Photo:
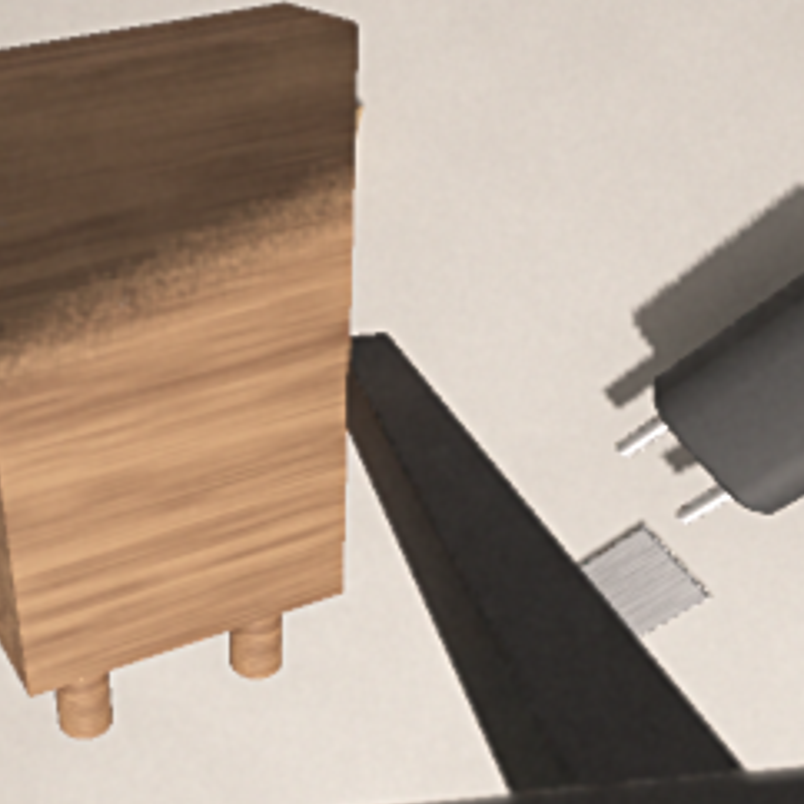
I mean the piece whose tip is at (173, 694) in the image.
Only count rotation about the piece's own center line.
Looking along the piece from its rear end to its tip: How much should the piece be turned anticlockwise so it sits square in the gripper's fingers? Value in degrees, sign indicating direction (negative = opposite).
-19.7
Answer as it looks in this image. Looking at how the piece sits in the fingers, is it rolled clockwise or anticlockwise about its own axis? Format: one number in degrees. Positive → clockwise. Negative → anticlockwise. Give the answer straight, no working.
-19.7
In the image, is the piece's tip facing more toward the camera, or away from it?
Away
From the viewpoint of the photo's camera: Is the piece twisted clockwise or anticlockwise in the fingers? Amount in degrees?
19.7 degrees anticlockwise
